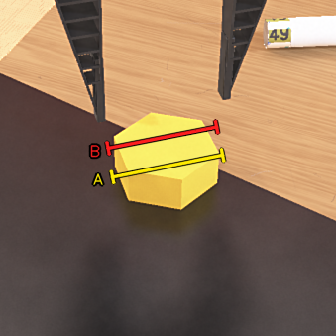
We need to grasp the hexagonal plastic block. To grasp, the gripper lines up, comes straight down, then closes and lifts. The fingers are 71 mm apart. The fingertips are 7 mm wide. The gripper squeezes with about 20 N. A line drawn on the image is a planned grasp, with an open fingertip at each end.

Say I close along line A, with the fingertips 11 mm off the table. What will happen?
It's held firmly, and lifts cleanly.
